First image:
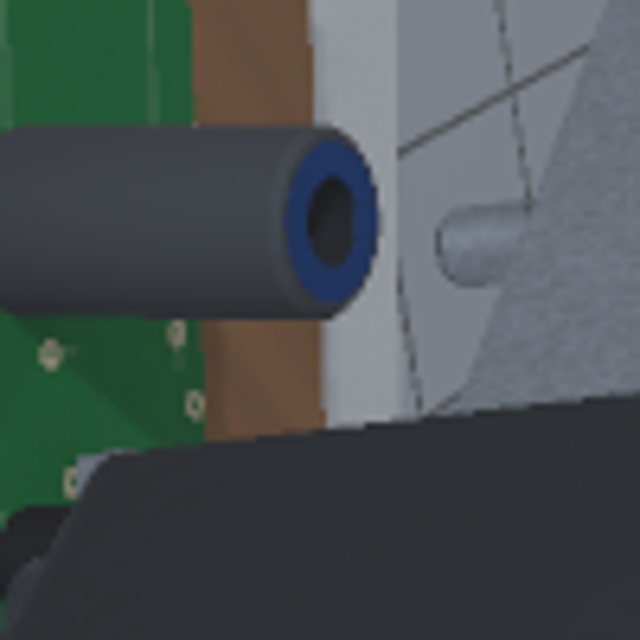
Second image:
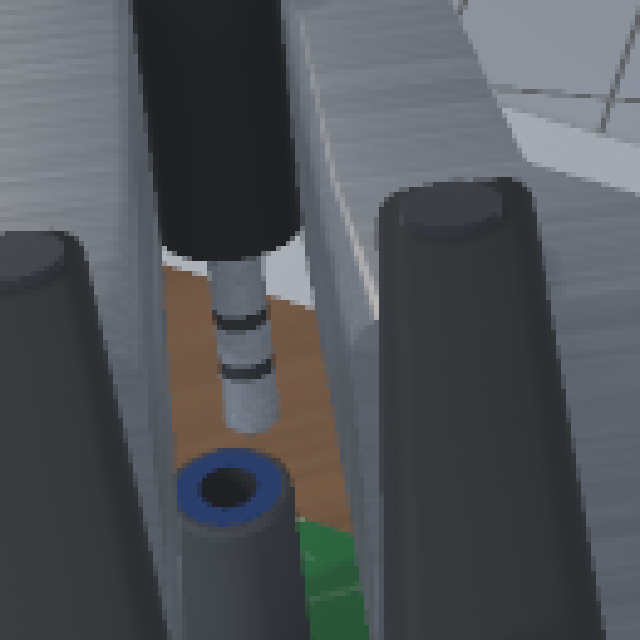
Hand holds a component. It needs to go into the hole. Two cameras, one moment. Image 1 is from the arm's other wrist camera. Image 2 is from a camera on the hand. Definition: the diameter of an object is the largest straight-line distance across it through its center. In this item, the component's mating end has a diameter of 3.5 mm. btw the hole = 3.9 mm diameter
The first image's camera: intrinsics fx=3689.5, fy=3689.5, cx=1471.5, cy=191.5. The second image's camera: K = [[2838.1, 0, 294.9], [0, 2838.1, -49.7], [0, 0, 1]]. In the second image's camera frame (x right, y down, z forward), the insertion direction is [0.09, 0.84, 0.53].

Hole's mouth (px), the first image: [331, 222]
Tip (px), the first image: [446, 250]
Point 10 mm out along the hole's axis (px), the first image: [542, 222]
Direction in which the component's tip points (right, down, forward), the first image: [-0.99, 0.12, 0.09]
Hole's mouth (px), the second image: [228, 487]
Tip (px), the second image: [253, 425]
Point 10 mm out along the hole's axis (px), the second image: [212, 369]
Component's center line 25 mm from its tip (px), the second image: [212, 66]
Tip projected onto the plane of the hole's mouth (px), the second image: [259, 476]
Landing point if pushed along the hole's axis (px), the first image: [355, 249]

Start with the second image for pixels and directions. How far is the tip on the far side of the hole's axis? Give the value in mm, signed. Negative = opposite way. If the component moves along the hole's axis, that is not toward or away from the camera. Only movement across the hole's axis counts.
0.6

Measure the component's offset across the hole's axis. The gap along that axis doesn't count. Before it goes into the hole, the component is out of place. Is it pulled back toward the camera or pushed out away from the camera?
Pushed out

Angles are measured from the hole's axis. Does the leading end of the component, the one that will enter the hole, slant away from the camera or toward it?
toward

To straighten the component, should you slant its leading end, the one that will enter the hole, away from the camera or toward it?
away

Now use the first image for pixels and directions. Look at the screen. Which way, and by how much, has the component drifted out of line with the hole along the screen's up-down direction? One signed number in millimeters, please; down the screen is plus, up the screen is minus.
+1.2 mm

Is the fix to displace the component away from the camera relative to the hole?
No

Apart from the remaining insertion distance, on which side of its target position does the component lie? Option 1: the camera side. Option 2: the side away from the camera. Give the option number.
2
